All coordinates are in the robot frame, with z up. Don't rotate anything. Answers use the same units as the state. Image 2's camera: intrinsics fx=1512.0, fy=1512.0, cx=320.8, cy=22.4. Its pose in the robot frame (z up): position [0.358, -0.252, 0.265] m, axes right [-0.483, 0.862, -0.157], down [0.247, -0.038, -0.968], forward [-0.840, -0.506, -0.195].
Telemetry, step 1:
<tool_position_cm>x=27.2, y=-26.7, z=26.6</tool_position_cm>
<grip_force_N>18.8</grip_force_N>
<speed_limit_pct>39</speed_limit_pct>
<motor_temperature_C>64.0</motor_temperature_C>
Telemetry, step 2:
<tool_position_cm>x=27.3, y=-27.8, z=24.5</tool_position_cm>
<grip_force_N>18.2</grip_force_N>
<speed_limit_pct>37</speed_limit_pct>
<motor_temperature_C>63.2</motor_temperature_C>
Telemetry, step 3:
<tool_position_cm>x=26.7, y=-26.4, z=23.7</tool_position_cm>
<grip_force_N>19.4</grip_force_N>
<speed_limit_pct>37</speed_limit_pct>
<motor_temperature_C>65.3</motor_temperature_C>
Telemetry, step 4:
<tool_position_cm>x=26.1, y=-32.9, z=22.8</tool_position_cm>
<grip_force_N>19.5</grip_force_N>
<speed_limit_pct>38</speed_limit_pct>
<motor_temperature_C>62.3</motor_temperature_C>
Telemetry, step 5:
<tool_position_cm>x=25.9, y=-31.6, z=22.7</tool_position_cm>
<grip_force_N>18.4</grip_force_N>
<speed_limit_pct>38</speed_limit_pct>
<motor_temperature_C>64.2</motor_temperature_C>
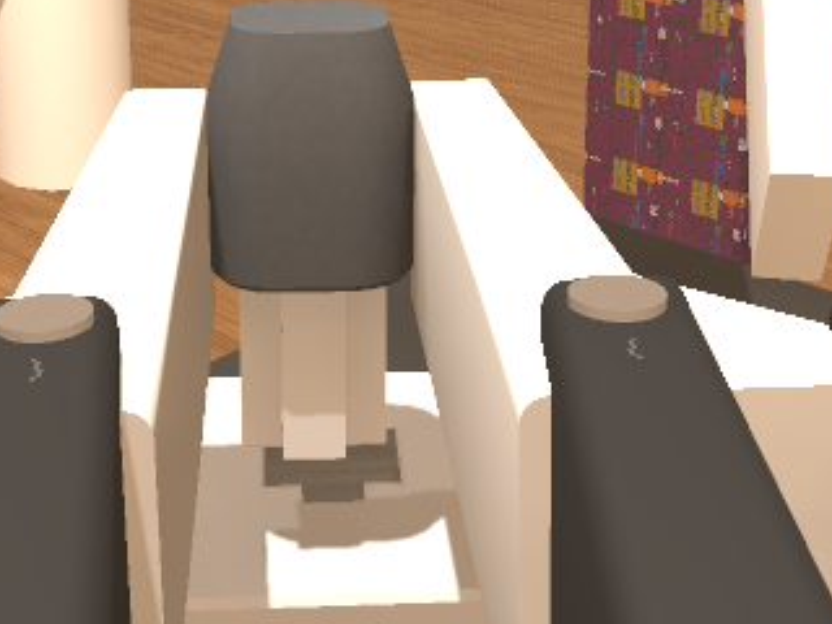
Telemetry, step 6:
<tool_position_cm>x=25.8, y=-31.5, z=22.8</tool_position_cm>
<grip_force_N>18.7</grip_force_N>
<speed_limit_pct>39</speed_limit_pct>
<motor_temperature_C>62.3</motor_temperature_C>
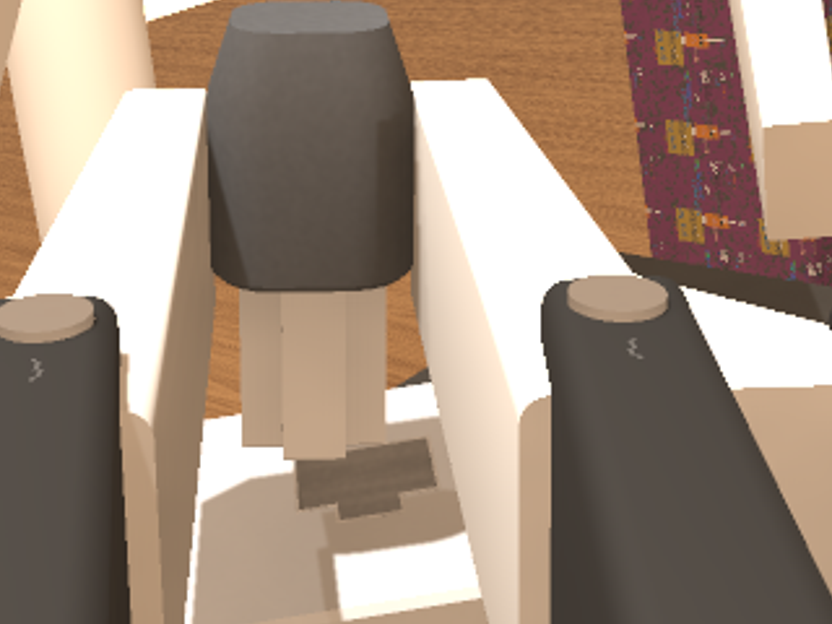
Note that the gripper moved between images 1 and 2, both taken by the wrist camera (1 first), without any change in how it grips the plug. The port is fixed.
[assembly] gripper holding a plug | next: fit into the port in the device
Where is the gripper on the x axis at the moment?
25.8
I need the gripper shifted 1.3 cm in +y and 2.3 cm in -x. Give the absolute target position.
x=23.5, y=-30.2, z=22.8
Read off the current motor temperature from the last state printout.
62.3 C
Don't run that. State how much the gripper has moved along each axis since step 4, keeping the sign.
x=-0.3, y=1.4, z=0.0
